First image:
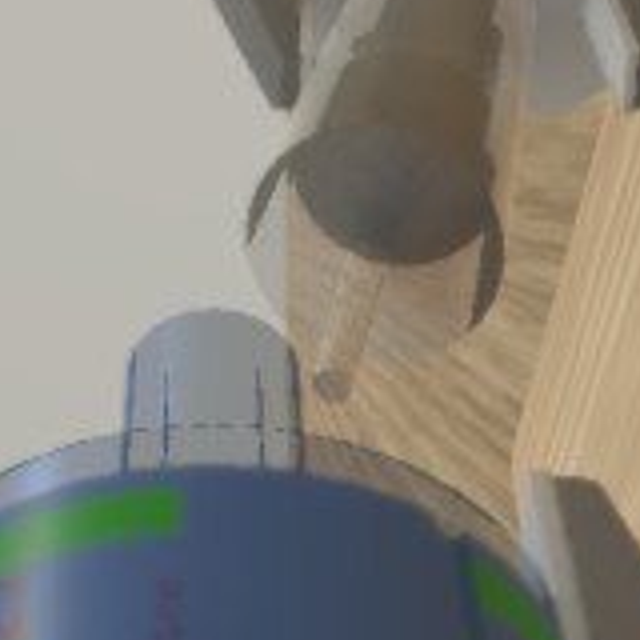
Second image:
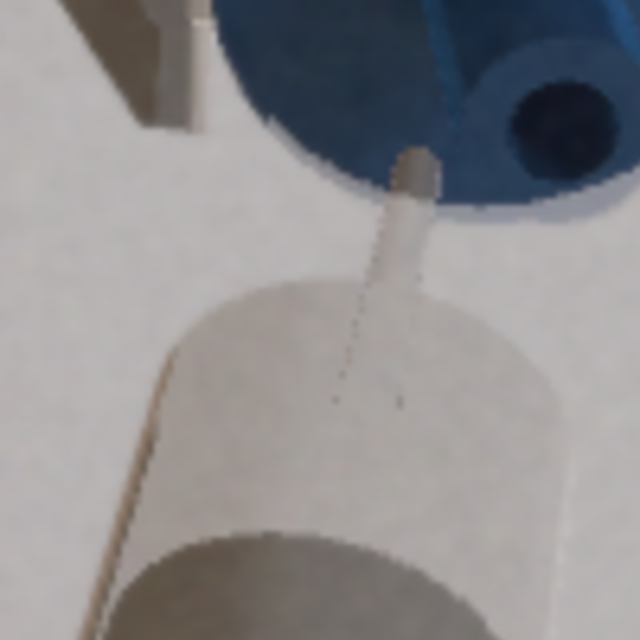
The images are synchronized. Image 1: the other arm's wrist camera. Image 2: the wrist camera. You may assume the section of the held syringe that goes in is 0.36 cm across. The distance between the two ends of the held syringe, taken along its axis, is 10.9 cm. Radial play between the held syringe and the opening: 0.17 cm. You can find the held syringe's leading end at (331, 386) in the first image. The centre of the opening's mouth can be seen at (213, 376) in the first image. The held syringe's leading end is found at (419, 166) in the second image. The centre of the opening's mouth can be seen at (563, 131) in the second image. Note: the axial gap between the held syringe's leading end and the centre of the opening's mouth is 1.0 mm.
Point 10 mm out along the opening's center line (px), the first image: (213, 289)
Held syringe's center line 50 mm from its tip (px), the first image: (405, 136)
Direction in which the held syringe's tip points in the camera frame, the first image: [-0.22, 0.26, -0.94]
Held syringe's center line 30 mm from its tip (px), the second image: (344, 515)
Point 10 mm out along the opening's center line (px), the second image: (589, 208)
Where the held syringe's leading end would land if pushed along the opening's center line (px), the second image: (417, 158)
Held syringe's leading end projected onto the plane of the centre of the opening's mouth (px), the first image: (332, 396)

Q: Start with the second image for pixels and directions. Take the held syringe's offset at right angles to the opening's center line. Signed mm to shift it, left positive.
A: -9.1 mm

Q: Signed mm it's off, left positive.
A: 9.1 mm

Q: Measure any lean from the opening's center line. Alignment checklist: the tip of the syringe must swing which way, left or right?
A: left

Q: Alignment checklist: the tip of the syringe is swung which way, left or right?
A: right

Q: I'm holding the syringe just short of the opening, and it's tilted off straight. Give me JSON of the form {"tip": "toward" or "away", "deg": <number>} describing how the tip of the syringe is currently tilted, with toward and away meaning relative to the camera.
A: {"tip": "toward", "deg": 8}

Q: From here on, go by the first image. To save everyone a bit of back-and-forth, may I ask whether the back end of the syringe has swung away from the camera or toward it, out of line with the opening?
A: Away

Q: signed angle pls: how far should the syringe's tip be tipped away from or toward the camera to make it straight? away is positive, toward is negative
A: +13°
